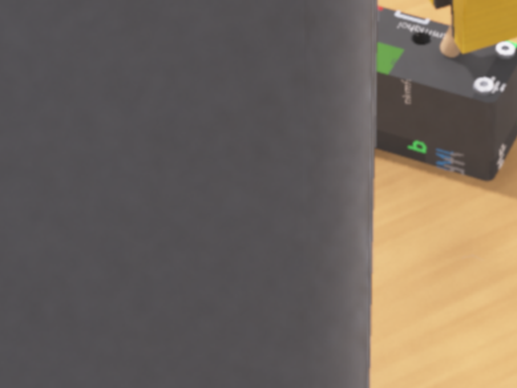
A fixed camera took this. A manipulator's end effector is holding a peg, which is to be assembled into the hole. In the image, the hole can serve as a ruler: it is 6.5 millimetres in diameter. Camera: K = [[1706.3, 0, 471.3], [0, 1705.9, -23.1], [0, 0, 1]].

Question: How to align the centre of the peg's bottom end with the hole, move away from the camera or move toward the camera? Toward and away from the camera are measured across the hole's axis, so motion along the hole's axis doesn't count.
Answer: Away

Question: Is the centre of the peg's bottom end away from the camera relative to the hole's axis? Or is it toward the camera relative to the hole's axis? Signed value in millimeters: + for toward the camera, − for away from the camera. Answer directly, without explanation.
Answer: +6.3

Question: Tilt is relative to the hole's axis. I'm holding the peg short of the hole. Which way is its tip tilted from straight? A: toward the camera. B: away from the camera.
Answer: B

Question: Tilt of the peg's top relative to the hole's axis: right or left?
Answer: Right

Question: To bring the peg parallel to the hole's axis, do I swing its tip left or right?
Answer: Right

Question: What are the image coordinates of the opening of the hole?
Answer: (421, 38)

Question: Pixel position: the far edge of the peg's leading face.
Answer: (450, 40)

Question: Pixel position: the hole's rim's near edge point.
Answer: (421, 45)

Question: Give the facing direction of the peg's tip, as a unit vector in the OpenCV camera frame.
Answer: [-0.29, 0.58, 0.76]

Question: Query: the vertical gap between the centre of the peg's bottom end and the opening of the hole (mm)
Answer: 1.3 mm

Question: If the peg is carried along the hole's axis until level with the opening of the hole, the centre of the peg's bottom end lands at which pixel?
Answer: (450, 51)

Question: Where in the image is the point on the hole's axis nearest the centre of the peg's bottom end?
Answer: (421, 35)
